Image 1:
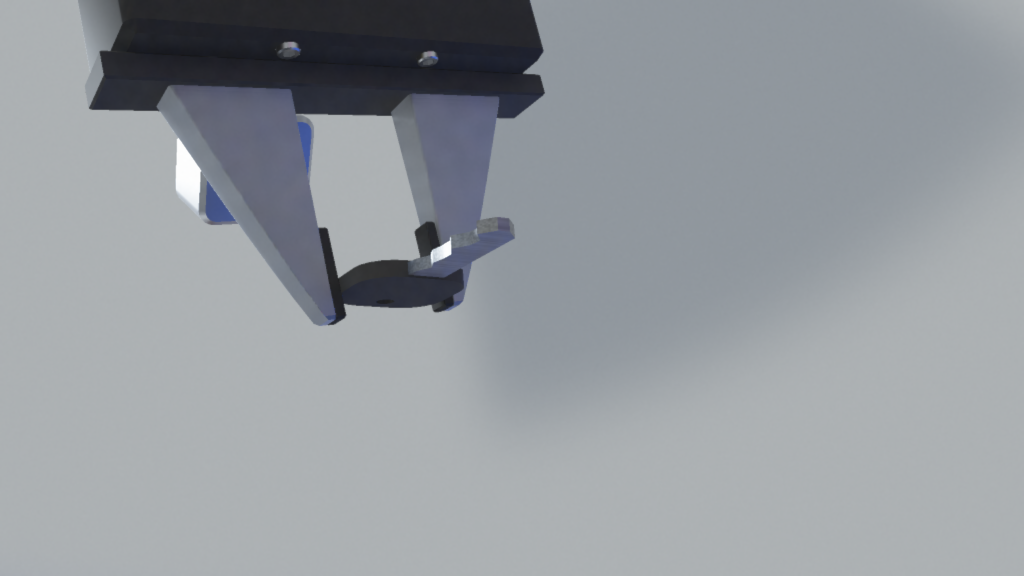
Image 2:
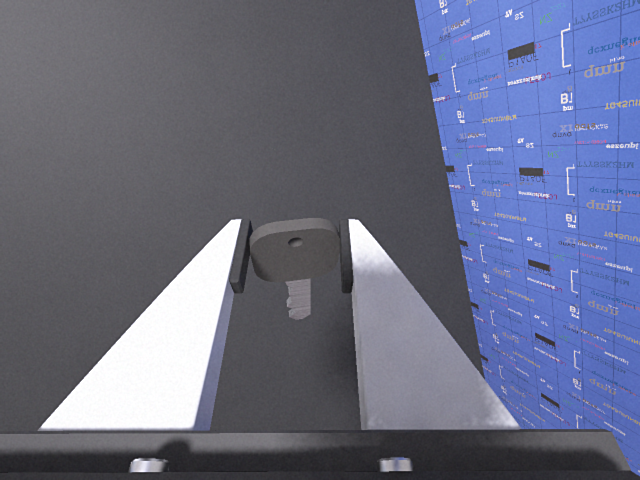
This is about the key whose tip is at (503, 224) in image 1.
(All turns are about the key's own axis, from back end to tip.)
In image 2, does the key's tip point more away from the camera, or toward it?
Away
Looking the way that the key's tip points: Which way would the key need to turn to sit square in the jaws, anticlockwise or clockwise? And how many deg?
Clockwise, 9°
